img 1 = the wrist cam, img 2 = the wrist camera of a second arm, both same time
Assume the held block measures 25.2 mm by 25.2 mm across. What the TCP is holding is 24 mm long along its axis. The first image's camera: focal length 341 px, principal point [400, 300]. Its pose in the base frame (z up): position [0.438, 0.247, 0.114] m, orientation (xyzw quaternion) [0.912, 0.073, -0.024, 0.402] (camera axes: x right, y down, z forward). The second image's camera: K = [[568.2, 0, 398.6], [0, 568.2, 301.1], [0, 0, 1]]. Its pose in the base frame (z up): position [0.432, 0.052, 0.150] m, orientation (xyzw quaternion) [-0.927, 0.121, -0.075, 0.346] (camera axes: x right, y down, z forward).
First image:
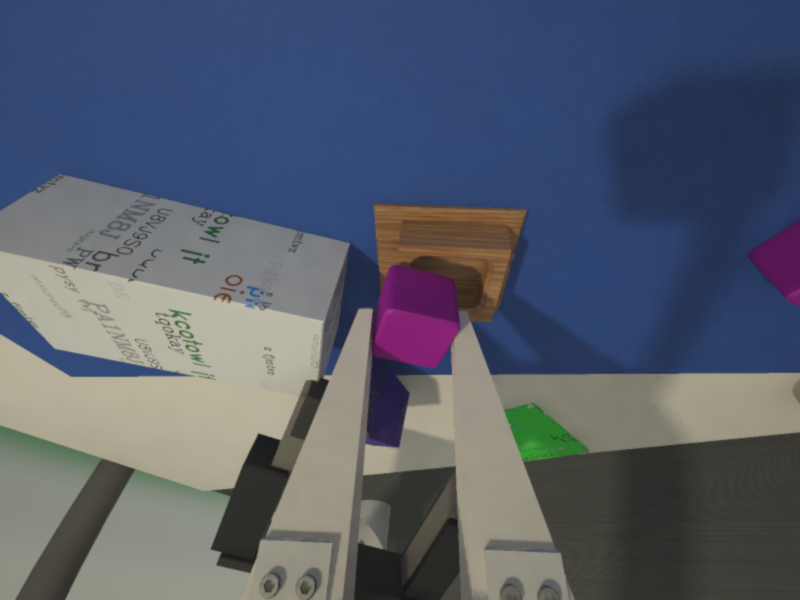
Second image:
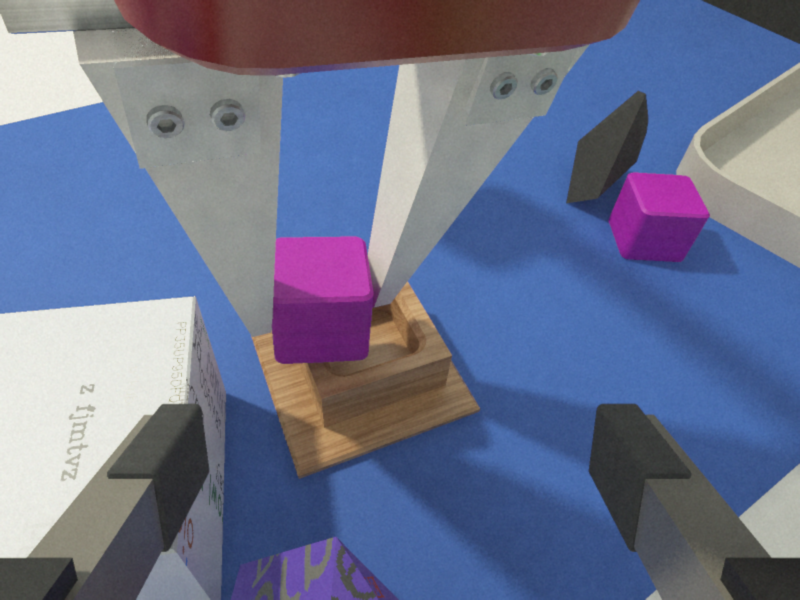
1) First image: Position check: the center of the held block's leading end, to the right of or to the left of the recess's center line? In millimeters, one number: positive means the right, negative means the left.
-13
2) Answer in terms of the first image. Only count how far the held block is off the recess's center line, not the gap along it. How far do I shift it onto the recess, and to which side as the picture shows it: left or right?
13 mm to the right
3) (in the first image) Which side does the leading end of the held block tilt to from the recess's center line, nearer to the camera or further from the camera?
Further
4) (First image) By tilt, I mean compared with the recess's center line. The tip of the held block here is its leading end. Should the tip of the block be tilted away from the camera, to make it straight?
No
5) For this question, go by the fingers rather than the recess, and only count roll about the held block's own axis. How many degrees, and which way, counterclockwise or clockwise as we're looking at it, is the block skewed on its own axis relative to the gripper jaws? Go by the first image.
16 degrees clockwise
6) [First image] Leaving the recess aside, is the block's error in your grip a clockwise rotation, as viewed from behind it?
Yes
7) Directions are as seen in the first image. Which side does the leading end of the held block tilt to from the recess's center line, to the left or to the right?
Left
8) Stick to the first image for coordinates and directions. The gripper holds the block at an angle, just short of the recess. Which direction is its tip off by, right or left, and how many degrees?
Left, 4 degrees
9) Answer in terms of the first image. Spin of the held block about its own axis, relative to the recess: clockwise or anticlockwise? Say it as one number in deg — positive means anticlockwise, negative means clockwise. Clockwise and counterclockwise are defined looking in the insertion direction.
-16
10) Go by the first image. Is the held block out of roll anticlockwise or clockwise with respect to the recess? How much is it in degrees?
Clockwise, 16 degrees
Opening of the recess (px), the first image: [449, 287]
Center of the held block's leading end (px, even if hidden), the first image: [414, 294]
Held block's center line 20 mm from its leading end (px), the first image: [413, 333]
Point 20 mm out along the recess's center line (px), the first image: [448, 327]
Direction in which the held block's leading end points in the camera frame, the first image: [0.04, -0.69, 0.72]
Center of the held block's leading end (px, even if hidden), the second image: [320, 330]
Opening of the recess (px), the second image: [363, 324]
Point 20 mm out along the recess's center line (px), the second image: [364, 278]
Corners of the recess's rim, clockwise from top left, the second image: [305, 304], [387, 281], [424, 345], [335, 374]
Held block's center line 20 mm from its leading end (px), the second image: [320, 277]
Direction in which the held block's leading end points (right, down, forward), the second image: [-0.09, 0.72, 0.69]
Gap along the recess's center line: 4 mm
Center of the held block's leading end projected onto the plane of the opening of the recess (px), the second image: [321, 339]
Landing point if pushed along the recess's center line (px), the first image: [415, 286]
